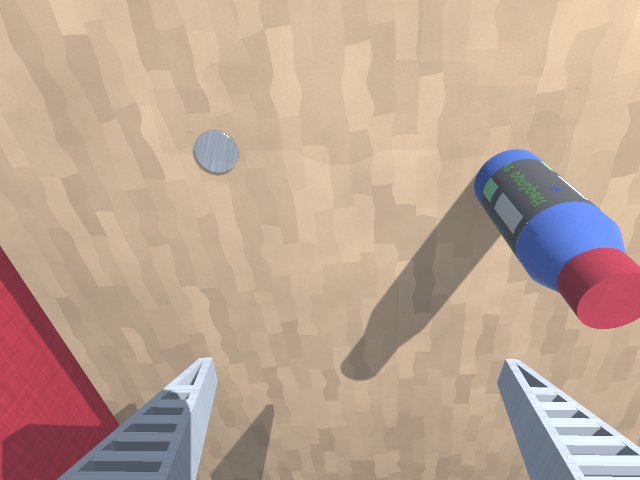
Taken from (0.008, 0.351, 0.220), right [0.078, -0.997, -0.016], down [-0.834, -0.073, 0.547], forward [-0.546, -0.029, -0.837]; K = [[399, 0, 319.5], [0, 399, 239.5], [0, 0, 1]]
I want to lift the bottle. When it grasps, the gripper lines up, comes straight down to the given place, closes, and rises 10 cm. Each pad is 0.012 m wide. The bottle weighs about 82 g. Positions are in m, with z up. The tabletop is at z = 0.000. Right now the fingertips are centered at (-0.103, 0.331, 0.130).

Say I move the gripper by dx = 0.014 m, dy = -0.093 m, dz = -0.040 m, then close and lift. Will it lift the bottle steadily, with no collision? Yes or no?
Yes

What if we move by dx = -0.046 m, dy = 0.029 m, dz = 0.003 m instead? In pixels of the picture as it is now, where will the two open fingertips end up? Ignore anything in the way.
(147, 446) and (392, 448)

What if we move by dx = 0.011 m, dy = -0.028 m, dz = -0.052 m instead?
(305, 260) and (529, 260)
